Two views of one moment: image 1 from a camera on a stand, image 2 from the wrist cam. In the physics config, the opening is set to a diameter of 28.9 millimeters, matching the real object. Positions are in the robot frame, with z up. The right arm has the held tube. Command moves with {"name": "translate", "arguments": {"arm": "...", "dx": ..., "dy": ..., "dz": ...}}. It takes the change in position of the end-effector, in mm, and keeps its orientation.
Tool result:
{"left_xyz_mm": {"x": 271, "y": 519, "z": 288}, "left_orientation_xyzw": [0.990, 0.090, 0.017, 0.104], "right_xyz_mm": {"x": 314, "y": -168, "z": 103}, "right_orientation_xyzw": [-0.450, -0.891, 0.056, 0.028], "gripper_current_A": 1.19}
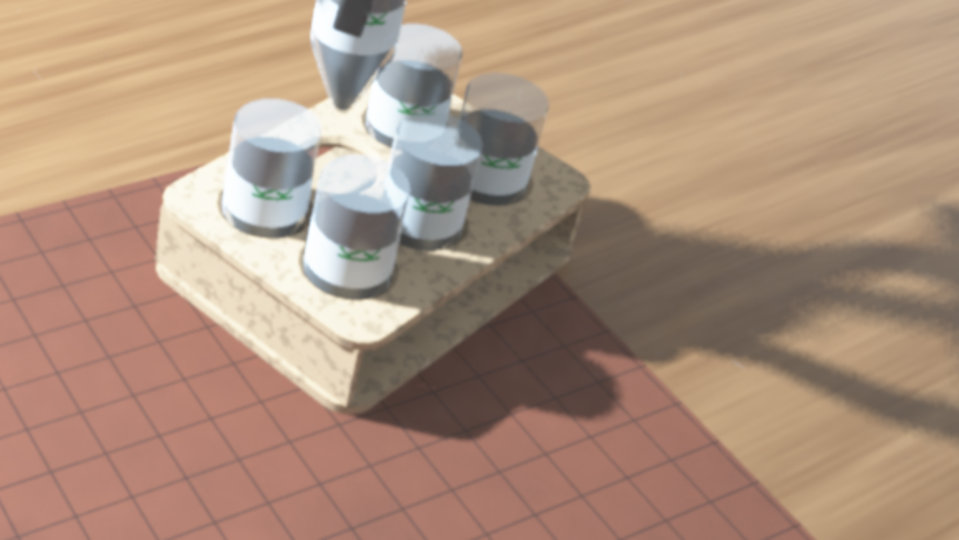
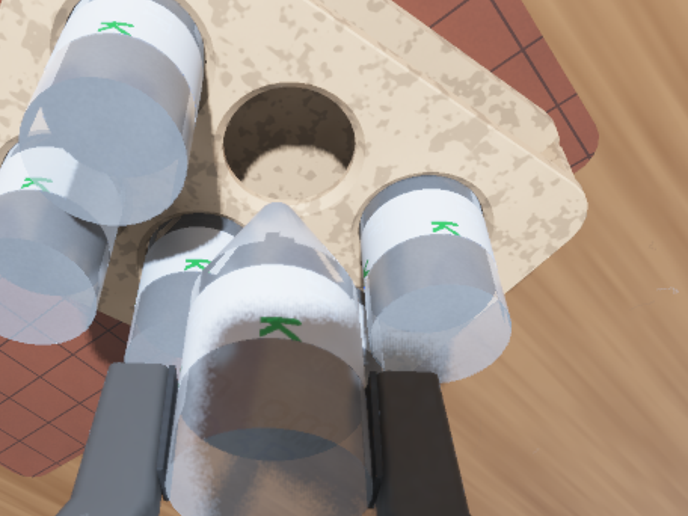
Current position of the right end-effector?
{"x": 314, "y": -168, "z": 103}
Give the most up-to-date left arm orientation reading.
[0.990, 0.090, 0.017, 0.104]
